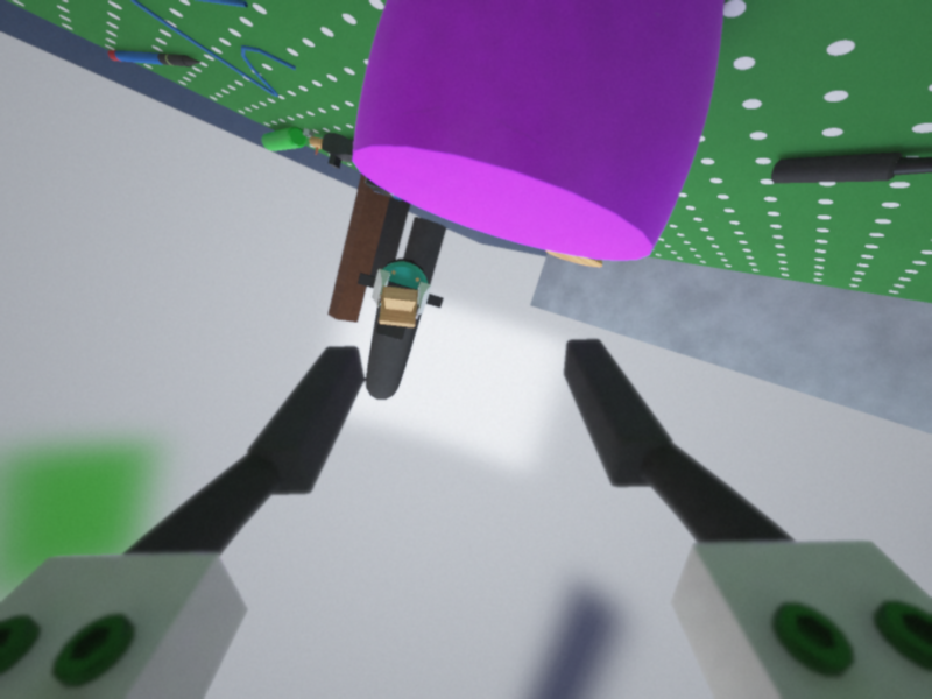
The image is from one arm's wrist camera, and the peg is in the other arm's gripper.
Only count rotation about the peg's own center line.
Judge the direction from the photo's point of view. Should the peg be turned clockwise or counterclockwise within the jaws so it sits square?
clockwise
